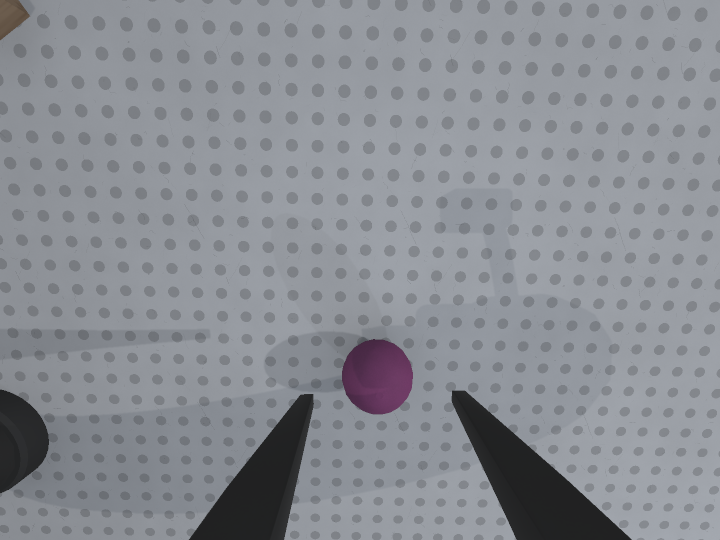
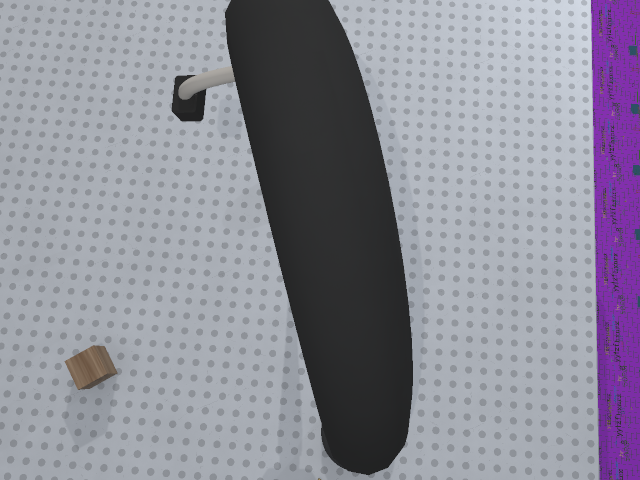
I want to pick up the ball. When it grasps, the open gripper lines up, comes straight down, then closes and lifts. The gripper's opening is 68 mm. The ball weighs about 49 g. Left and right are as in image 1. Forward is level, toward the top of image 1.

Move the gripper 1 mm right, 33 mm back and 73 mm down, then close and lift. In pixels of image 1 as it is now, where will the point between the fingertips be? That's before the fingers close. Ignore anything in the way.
[376, 380]

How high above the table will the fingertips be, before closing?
31 mm

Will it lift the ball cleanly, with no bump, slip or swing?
Yes.

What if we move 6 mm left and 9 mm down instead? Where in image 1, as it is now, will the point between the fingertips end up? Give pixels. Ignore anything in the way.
[369, 387]

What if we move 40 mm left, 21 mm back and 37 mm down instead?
[314, 393]
